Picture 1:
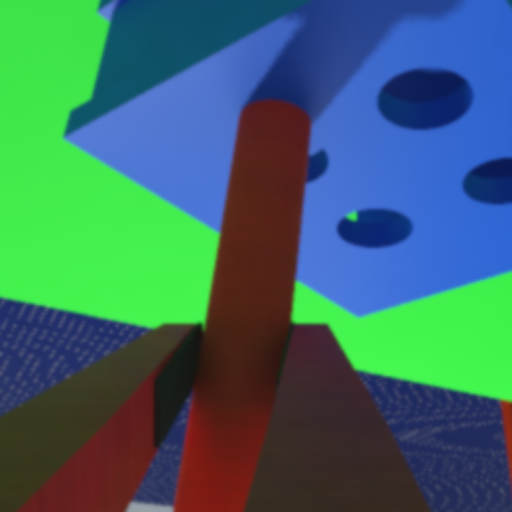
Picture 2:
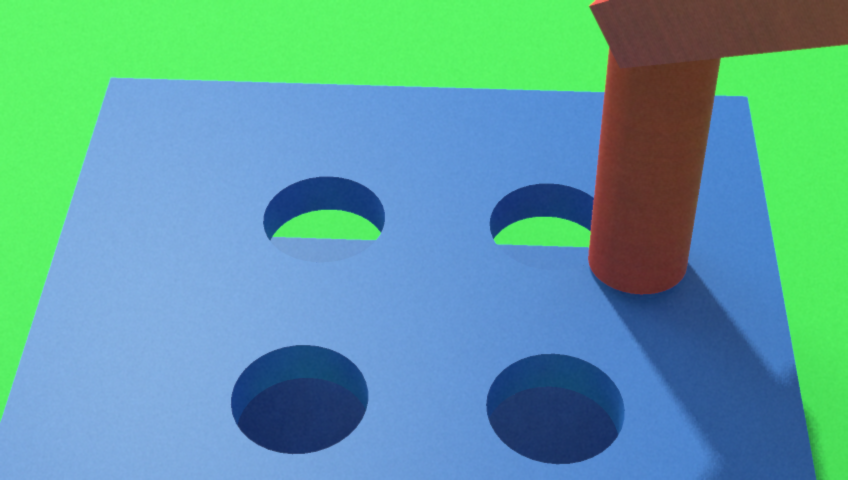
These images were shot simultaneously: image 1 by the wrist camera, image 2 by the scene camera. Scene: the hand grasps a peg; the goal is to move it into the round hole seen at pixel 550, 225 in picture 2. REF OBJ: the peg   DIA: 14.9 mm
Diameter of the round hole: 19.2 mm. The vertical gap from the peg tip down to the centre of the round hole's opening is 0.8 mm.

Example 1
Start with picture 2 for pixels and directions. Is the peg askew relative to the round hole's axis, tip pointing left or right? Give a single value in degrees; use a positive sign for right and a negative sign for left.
1.0

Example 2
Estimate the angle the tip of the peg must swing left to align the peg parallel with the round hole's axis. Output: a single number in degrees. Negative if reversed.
1.0

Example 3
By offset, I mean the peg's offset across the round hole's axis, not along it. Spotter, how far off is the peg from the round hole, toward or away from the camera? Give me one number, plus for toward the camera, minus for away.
+6.1 mm

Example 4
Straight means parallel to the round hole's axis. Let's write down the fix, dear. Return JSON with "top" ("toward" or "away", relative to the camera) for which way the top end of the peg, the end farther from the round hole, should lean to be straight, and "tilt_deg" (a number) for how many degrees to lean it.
{"top": "toward", "tilt_deg": 4.8}

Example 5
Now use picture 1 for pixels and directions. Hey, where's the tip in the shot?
(275, 121)

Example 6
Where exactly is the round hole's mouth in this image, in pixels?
(285, 161)

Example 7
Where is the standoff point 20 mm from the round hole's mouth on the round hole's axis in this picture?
(281, 240)

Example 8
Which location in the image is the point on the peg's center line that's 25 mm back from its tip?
(260, 230)

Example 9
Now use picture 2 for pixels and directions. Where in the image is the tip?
(637, 260)

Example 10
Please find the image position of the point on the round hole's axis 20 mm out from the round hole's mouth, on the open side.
(559, 128)

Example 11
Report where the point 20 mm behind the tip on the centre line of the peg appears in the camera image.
(651, 155)

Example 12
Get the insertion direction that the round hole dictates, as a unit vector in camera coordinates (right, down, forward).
[0.00, 0.70, 0.72]

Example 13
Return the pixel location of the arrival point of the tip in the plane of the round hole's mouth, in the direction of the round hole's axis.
(636, 264)

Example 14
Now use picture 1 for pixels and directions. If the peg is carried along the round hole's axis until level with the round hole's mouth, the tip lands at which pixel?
(275, 118)

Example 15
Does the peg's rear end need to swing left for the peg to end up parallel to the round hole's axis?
no

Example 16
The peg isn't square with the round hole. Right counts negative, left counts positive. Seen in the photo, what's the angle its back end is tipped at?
3.5°

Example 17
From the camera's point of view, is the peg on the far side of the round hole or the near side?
The near side
